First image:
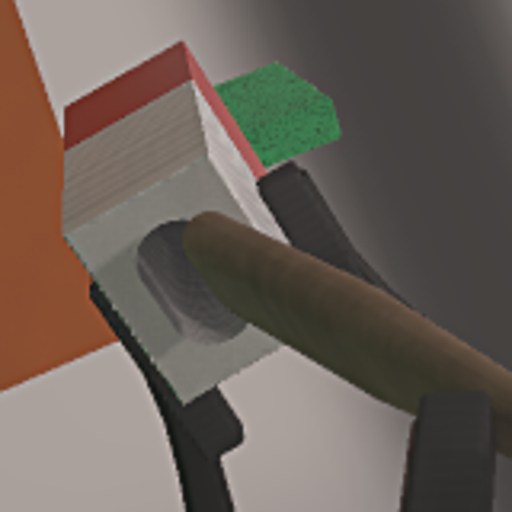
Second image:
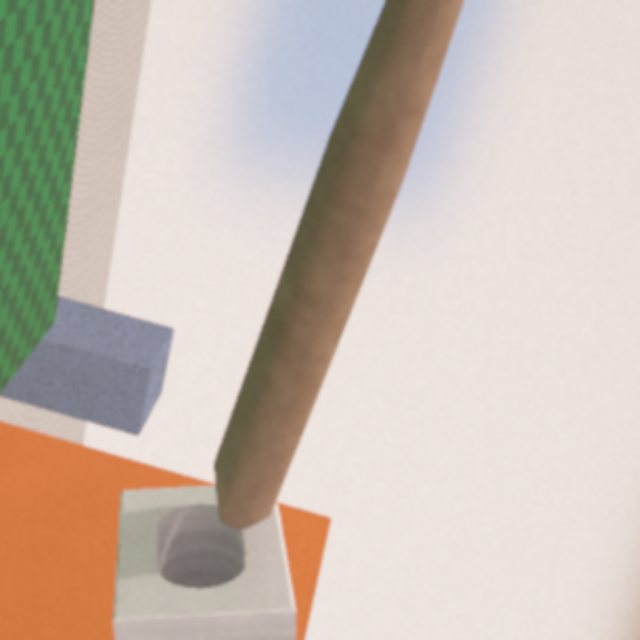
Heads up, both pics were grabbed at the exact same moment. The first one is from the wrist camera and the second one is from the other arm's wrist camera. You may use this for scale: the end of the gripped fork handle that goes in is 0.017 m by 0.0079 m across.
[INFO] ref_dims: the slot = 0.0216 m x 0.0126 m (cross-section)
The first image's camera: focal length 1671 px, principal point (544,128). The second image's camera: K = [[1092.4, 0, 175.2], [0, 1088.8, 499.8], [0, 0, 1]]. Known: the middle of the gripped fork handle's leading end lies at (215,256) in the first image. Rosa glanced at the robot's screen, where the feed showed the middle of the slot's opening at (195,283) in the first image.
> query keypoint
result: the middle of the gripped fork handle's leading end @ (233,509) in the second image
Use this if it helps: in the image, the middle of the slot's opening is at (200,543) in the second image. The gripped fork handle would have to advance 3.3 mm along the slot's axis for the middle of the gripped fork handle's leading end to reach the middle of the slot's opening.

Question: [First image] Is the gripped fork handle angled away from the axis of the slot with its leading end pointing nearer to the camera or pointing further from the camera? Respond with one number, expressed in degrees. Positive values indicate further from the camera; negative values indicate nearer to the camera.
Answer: +8

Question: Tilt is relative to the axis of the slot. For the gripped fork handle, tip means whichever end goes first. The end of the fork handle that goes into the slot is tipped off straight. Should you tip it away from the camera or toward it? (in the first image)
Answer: toward

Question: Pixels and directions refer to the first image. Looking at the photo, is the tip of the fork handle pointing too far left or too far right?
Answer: It's pointing too far left.

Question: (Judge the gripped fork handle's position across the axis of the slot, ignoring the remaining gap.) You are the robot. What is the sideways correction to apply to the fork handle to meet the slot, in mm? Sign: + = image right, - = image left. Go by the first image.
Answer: -3 mm

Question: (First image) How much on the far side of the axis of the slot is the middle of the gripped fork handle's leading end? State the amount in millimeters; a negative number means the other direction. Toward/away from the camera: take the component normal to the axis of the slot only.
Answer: -5
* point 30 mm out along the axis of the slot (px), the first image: (212,377)
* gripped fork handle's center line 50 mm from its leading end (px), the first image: (368,339)
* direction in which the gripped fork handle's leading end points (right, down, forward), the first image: [-0.53, -0.13, 0.84]
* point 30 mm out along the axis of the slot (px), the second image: (189,351)
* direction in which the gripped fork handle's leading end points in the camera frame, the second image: [-0.28, 0.82, 0.49]
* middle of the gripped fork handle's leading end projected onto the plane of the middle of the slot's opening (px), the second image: (234,528)
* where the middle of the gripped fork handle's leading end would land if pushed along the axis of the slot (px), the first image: (213,248)
